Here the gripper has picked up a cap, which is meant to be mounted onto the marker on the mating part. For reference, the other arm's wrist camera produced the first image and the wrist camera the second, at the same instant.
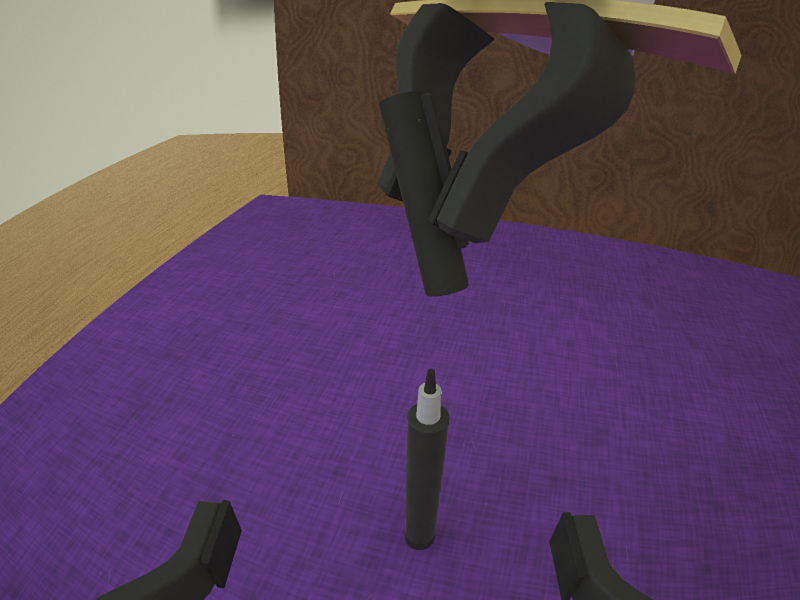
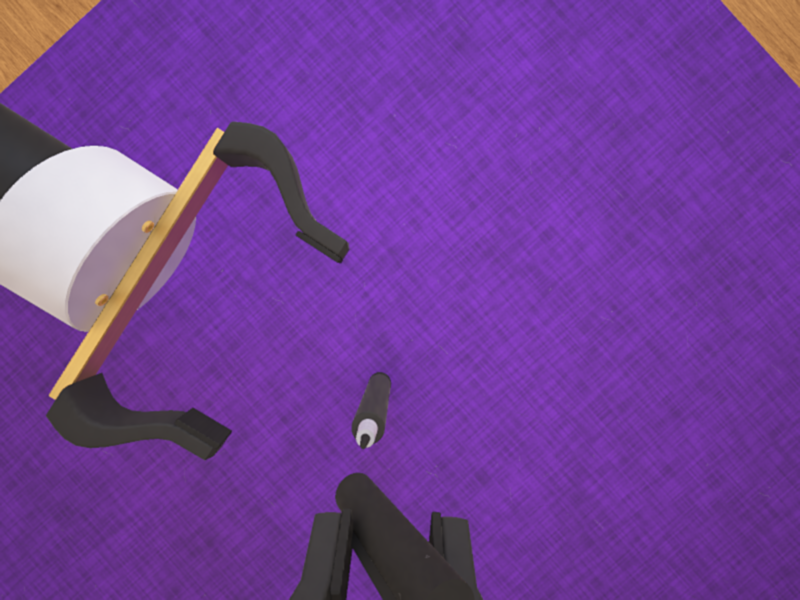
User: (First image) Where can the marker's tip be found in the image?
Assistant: [431, 371]
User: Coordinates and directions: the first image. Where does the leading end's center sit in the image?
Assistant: [447, 290]
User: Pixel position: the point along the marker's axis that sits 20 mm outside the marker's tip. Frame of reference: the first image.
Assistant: [433, 321]
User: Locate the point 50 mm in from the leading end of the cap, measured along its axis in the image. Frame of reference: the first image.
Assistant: [406, 121]
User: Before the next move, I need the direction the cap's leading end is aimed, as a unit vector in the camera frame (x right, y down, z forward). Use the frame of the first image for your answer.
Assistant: [0.24, 0.95, 0.20]
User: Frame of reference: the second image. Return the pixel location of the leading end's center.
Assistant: [354, 492]
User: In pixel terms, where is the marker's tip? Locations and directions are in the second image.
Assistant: [363, 446]
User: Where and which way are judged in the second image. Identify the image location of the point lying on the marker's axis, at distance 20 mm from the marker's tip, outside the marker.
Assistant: [357, 466]
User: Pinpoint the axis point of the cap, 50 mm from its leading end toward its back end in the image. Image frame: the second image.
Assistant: [430, 591]
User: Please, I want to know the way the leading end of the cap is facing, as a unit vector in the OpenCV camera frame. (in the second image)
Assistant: [-0.42, 0.01, 0.91]
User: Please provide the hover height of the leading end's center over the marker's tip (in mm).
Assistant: 30 mm
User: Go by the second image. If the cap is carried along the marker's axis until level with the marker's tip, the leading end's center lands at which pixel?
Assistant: [363, 456]
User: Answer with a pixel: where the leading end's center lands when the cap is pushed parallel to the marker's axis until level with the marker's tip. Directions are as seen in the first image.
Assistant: [441, 366]
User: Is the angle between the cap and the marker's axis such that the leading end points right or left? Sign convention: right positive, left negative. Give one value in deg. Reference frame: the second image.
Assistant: -24
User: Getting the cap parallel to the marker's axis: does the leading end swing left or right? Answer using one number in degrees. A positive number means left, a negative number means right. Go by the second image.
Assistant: -24
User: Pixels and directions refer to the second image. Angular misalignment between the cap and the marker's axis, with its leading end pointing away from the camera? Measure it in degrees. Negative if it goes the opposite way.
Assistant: +8
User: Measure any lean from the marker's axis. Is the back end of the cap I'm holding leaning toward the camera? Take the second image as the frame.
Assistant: Yes.
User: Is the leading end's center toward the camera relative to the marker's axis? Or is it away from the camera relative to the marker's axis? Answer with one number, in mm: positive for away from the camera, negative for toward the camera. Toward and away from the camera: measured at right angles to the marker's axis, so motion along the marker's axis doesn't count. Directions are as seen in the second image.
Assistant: +4
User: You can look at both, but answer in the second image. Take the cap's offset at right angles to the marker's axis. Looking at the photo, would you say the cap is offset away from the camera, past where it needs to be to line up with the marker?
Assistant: Yes
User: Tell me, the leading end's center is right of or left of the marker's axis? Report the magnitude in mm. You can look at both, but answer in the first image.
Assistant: right, 3 mm
